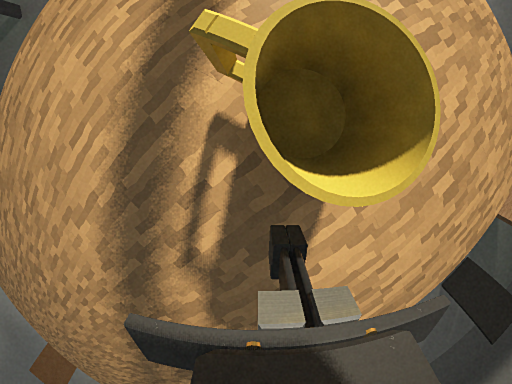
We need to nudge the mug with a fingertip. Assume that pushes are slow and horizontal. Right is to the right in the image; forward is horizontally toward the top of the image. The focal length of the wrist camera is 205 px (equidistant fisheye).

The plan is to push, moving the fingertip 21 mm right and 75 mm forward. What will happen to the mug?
It slides, and turns counterclockwise by about 20° (seen from above).

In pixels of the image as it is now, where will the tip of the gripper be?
(327, 109)

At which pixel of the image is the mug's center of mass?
(308, 101)

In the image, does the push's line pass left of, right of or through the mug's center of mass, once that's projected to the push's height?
Right of it

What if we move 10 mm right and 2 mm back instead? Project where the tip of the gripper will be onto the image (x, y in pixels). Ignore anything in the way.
(299, 243)

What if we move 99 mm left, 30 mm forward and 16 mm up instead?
(108, 201)

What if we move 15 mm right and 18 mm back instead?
(304, 264)

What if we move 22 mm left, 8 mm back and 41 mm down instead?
(248, 223)

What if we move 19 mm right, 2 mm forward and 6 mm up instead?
(318, 242)

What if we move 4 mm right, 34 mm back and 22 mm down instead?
(283, 263)

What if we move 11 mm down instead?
(281, 232)
